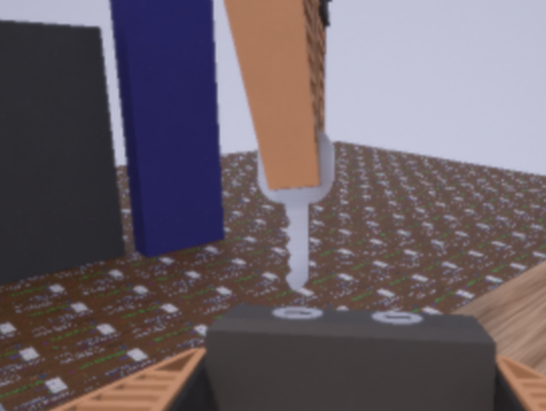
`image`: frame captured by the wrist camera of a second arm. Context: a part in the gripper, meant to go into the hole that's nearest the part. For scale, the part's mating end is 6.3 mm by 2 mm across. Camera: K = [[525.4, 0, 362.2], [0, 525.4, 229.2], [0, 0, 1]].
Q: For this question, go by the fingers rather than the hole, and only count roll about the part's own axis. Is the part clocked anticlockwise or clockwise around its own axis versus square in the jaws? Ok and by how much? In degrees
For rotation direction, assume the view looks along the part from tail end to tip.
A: Can't tell exactly from this view: somewhere between 15° clockwise and 22° anticlockwise. A closer look or another angle would help.

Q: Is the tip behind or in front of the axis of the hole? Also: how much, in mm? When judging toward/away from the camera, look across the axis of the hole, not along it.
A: Hard to tell from this view: probably between 3.0 mm in front and 7.0 mm behind. A closer look or another angle would help.

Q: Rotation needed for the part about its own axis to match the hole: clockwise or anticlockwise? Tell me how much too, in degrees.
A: Hard to tell from this view: probably between 21° clockwise and 17° anticlockwise. A closer look or another angle would help.
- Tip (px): [296, 289]
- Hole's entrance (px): [297, 312]
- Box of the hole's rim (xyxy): [283, 311, 311, 314]
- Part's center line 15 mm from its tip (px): [296, 230]
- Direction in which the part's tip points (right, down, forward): [0.00, 1.00, 0.05]
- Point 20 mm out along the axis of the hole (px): [300, 232]
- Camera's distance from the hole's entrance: 13.3 cm
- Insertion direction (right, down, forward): [-0.04, 1.00, 0.06]
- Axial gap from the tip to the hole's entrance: 5.1 mm
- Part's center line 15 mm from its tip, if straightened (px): [298, 230]
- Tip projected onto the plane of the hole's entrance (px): [296, 309]
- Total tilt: 2°
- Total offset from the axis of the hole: 4.3 mm
